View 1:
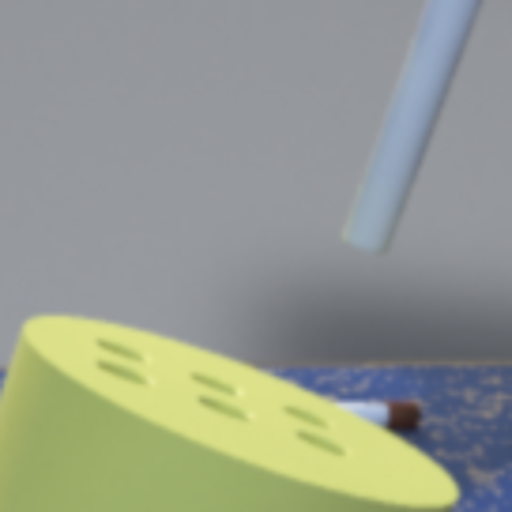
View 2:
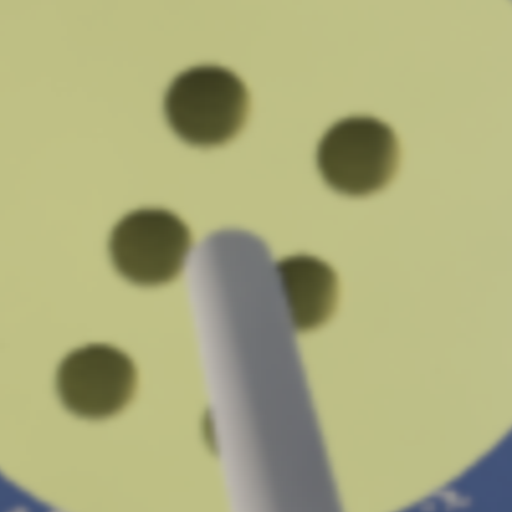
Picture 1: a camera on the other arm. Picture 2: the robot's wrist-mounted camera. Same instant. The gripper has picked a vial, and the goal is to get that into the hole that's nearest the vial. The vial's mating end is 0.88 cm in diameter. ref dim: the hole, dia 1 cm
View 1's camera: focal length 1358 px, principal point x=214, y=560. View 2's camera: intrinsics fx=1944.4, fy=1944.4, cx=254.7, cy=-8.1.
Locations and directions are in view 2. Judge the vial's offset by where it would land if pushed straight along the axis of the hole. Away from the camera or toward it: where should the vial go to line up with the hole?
Toward it
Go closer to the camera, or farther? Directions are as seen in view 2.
Closer.
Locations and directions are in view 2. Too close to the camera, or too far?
Too far.
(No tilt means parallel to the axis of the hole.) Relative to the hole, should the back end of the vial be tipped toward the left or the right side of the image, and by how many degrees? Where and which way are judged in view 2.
Toward the left side, 3 degrees
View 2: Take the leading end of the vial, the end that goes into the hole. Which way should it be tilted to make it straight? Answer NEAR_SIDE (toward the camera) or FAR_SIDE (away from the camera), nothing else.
FAR_SIDE
